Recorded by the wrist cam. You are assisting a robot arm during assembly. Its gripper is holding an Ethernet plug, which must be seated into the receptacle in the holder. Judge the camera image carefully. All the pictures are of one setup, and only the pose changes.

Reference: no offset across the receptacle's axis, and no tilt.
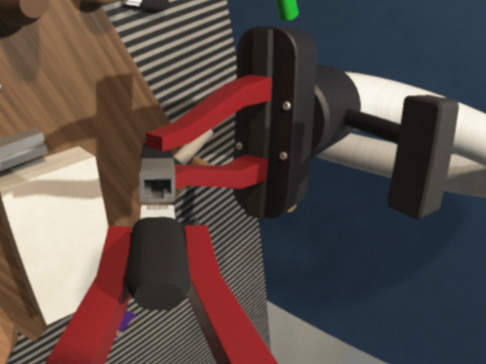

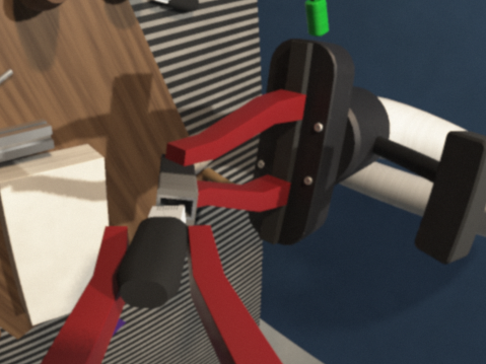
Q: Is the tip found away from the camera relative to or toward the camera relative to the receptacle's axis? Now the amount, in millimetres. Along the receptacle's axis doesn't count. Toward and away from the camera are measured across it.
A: 1.2 mm away

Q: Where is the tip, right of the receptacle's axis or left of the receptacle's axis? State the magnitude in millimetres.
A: 2.5 mm left

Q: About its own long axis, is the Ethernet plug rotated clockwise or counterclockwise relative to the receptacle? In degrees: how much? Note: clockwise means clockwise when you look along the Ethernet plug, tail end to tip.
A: 12° counterclockwise
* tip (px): (169, 213)

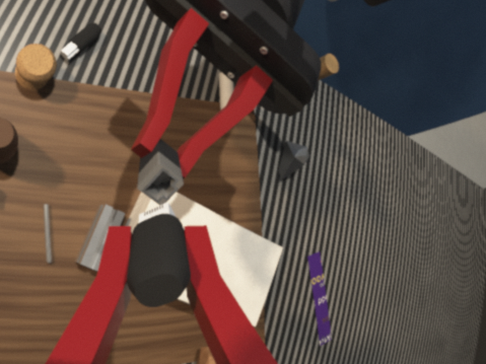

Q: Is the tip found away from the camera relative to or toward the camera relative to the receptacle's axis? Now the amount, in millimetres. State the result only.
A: 0.3 mm away

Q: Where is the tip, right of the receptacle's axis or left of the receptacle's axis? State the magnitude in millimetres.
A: 1.4 mm left

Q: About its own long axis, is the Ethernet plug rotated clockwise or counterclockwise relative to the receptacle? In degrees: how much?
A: 25° clockwise
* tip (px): (157, 215)

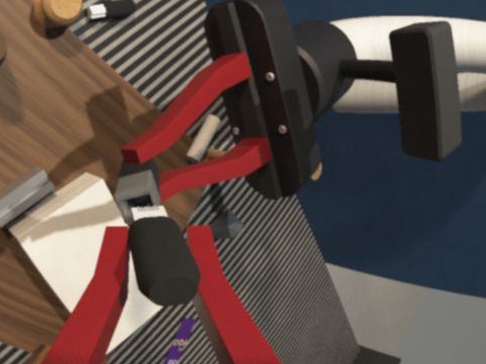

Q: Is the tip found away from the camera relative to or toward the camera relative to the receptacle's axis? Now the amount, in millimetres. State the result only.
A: 1.8 mm toward

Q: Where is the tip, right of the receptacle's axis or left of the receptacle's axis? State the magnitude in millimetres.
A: 4.0 mm right

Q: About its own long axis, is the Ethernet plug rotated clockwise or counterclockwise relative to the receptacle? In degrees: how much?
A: 16° clockwise
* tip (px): (147, 214)

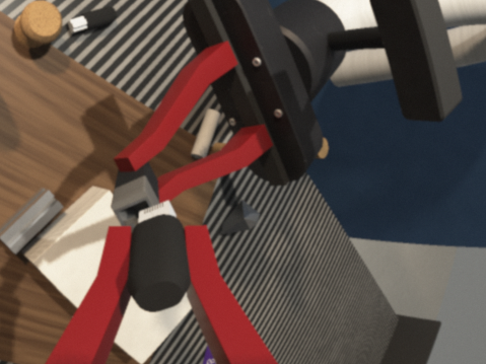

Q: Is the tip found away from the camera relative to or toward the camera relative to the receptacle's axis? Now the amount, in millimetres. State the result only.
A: 3.6 mm toward

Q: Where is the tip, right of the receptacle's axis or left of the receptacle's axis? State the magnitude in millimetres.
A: 8.2 mm right

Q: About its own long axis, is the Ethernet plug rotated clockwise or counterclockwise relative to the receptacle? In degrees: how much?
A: 2° clockwise
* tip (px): (157, 213)
